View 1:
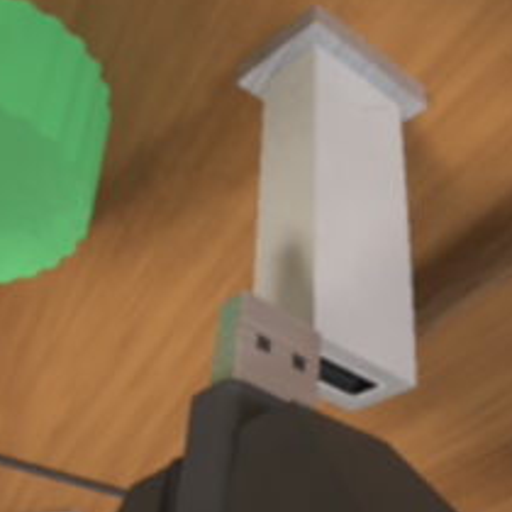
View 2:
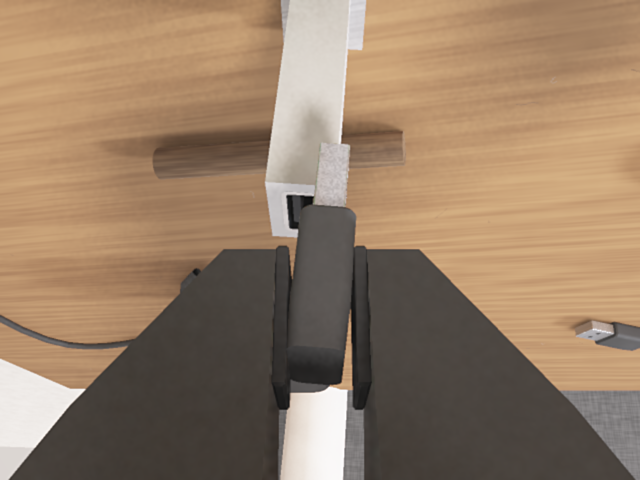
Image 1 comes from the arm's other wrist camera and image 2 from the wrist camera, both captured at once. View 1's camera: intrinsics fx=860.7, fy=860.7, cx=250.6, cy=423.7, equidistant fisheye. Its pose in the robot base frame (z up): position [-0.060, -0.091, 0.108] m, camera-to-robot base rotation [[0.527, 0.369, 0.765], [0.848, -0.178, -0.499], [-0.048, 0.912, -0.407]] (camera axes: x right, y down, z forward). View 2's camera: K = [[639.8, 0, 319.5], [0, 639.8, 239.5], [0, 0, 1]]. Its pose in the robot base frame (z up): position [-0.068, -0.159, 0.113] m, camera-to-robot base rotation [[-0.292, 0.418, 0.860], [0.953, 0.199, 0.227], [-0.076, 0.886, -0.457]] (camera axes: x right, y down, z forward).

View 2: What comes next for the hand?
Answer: Tilt the gripped part's back end 3.0 deg farther from the camera, pivoting on its tip. Shift the gripped part 0.5 cm left and 1.6 cm farther from the camera. Then guide it straight in.
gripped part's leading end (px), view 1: (271, 317)
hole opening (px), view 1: (334, 375)
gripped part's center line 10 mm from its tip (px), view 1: (264, 394)
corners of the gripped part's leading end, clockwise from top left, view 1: (219, 302), (245, 287), (322, 331), (296, 344)
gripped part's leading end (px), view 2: (334, 166)
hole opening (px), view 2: (301, 213)
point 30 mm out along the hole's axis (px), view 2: (284, 378)
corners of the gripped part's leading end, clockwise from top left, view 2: (319, 141), (350, 143), (346, 190), (319, 188)
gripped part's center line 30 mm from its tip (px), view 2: (317, 349)
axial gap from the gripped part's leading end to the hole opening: 0.0 cm
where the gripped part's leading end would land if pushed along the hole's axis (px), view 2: (334, 164)
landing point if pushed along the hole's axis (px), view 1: (272, 313)

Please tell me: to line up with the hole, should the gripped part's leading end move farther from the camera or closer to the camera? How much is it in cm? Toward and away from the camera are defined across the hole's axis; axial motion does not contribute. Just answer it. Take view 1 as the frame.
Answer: farther, 1.5 cm
